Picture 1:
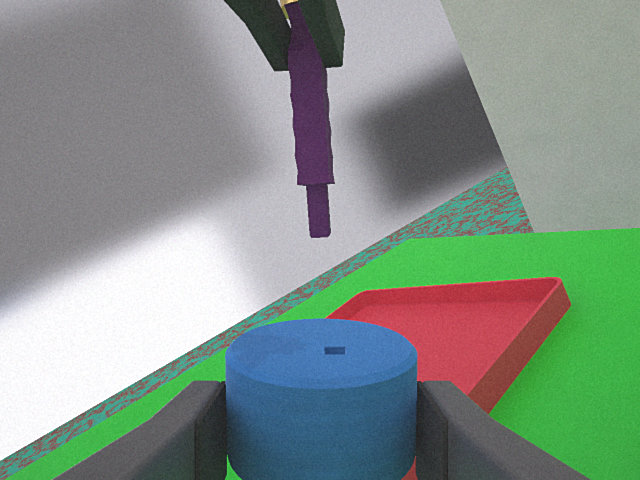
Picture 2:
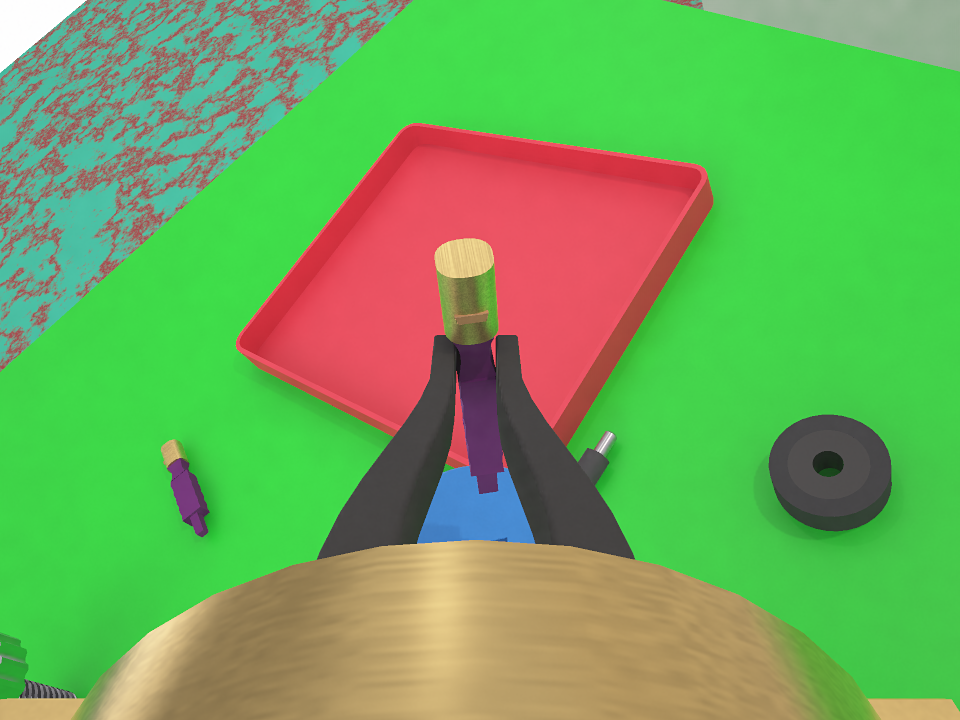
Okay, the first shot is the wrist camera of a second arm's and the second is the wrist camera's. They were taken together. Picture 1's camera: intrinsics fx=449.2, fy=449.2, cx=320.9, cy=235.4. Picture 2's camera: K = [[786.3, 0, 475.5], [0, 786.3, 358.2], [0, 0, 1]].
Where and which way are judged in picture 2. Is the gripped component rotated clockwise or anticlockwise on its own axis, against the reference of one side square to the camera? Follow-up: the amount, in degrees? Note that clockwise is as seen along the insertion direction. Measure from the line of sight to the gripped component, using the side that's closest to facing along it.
3° anticlockwise

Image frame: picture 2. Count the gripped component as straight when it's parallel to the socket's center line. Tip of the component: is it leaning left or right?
Right.

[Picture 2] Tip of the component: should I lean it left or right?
Left.

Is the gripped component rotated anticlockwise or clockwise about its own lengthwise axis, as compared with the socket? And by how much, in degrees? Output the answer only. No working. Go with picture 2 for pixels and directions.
7° clockwise

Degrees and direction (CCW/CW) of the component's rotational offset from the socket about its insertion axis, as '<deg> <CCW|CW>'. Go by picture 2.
7 CW

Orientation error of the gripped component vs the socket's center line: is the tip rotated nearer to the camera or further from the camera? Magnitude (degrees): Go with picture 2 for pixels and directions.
1° further

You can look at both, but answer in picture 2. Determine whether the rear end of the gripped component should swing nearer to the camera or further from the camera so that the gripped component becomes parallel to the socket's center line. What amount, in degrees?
1° further

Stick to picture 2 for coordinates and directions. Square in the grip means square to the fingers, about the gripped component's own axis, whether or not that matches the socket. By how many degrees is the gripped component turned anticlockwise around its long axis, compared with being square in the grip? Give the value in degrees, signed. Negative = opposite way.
7

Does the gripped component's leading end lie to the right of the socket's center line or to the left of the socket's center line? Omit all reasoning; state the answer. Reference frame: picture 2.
Left

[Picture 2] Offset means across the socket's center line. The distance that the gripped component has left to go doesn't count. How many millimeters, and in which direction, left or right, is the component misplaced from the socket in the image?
3.3 mm, left

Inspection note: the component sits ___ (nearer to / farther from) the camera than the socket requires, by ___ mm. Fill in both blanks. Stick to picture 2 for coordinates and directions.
Nearer to, 0.8 mm

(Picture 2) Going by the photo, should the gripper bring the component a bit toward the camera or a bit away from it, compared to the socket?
A bit away from the camera, 0.8 mm.
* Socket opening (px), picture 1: (335, 350)
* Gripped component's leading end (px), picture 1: (320, 237)
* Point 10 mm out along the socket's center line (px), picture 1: (335, 307)
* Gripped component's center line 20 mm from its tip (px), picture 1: (314, 147)
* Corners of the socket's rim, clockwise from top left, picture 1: (324, 346), (345, 346), (346, 354), (324, 354)
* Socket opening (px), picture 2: (499, 547)
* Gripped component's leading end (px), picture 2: (487, 486)
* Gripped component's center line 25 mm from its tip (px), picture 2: (480, 413)
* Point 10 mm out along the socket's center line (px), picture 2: (500, 524)
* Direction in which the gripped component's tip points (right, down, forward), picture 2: [0.07, 0.71, 0.70]
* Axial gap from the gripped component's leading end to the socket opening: 26.3 mm
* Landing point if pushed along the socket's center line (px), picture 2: (486, 549)
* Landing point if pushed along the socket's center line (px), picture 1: (320, 349)
